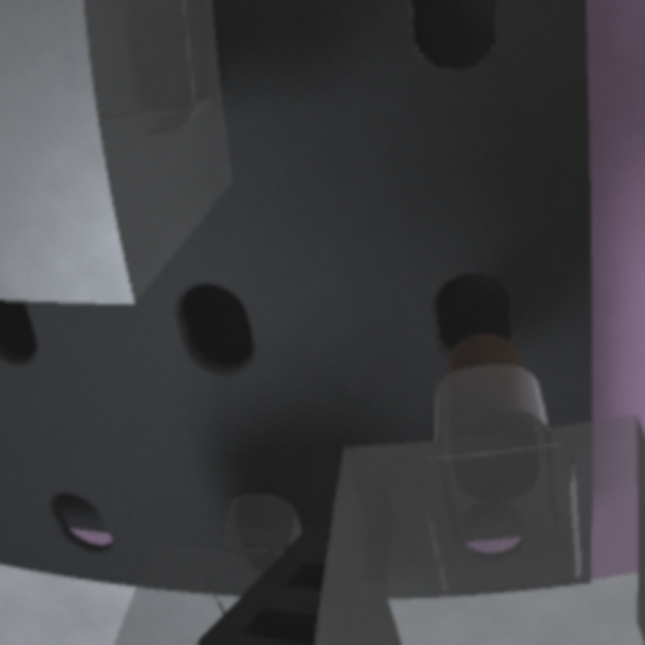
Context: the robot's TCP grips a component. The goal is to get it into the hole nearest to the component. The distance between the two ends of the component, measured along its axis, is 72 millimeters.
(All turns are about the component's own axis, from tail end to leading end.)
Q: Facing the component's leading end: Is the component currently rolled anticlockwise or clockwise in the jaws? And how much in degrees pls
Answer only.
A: clockwise, 5°
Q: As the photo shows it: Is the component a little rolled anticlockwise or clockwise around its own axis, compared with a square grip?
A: anticlockwise
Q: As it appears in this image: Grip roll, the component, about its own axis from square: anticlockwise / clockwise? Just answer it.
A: anticlockwise
